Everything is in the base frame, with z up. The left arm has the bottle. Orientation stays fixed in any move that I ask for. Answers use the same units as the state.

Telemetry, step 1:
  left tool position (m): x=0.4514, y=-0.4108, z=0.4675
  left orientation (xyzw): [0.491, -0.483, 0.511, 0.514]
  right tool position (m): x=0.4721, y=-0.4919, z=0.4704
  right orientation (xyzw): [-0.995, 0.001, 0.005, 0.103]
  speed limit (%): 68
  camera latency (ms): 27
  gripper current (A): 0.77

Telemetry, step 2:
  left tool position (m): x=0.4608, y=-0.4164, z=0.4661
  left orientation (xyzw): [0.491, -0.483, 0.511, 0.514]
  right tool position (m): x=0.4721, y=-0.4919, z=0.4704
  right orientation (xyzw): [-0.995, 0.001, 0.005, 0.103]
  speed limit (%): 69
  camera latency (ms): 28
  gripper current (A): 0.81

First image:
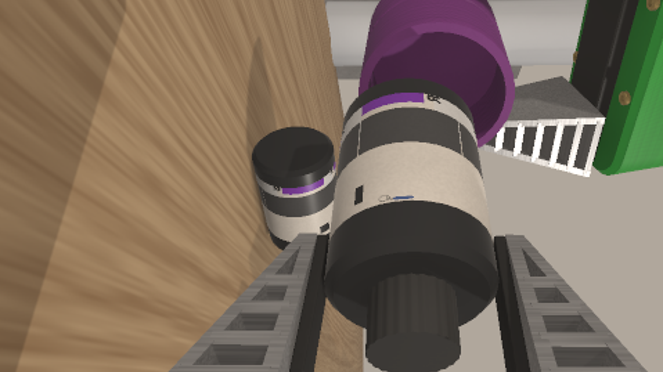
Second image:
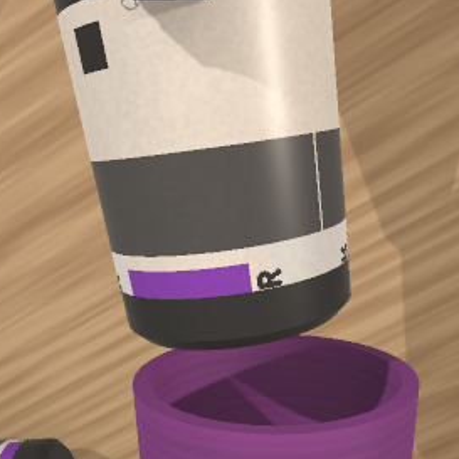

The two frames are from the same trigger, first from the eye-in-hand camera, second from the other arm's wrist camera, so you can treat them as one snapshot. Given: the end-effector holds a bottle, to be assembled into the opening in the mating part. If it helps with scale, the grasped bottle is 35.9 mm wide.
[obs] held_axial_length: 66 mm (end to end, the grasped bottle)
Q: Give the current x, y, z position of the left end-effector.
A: x=0.4608, y=-0.4164, z=0.4661
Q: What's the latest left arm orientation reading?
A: [0.491, -0.483, 0.511, 0.514]
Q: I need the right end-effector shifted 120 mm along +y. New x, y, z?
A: x=0.4721, y=-0.3719, z=0.4704
